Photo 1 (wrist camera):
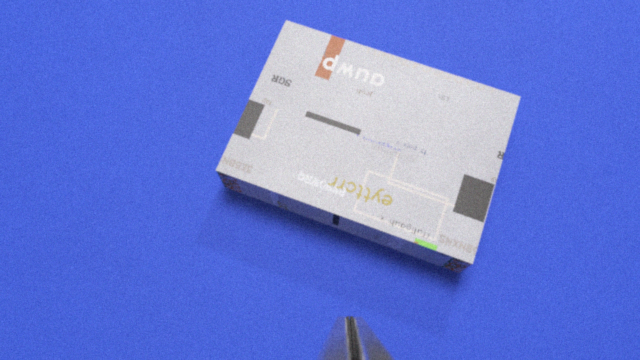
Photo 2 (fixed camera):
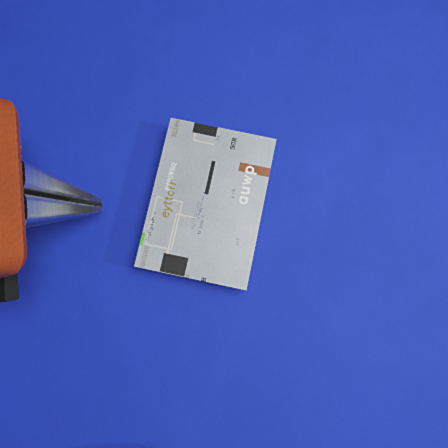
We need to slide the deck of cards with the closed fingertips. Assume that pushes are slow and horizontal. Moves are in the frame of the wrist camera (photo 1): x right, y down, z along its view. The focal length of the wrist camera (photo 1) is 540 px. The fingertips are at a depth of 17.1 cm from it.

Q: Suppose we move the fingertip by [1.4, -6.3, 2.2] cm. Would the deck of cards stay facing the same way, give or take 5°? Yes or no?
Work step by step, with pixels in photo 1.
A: The push goes from [349, 327] to [384, 133].
In photo 1, it goes mostly up.
The center of mass is at [369, 142].
The push's line passes right of the center of mass.
Pushing up, right of the center of mass, turns it counterclockwise.
Answer: No

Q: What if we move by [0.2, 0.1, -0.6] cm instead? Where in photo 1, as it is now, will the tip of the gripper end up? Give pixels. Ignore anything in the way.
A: [355, 336]
